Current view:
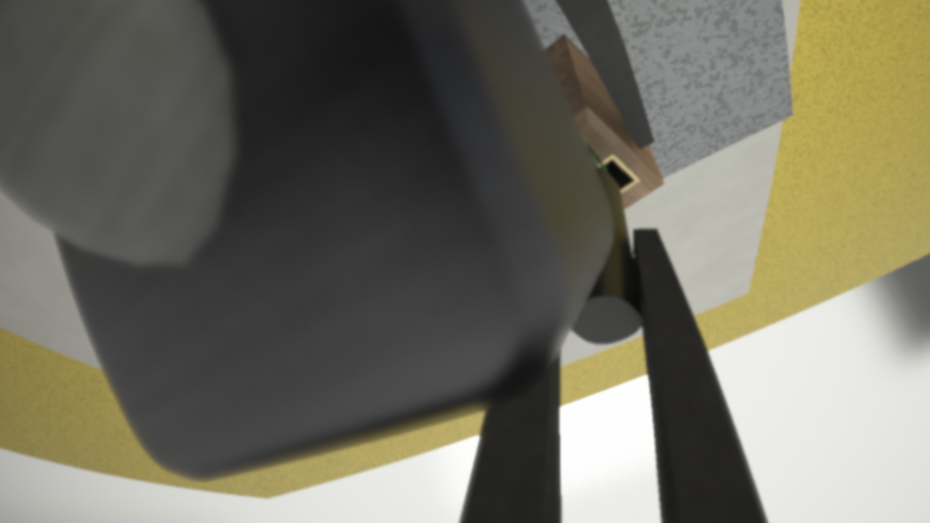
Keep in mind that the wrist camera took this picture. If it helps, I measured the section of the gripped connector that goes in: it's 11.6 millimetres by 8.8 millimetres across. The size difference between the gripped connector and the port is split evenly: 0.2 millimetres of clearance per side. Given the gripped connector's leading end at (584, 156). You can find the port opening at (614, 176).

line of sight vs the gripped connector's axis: 36°
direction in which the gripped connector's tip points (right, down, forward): [-0.07, -0.76, 0.65]
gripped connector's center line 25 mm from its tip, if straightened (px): (600, 221)
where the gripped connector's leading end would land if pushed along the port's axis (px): (583, 154)
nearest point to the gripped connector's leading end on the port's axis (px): (615, 178)
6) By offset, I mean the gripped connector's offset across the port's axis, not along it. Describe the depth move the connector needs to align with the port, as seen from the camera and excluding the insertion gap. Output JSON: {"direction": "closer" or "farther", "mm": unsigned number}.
{"direction": "farther", "mm": 11.1}
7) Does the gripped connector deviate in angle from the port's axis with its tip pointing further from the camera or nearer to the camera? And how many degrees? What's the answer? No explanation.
further, 5°
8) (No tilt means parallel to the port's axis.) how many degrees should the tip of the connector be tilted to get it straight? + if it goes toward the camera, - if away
+5°
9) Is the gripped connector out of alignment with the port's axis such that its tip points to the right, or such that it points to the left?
right
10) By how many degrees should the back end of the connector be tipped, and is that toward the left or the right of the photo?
4°, toward the right.
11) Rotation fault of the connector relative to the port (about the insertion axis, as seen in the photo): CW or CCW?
CW
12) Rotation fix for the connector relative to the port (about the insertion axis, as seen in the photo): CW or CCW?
CCW
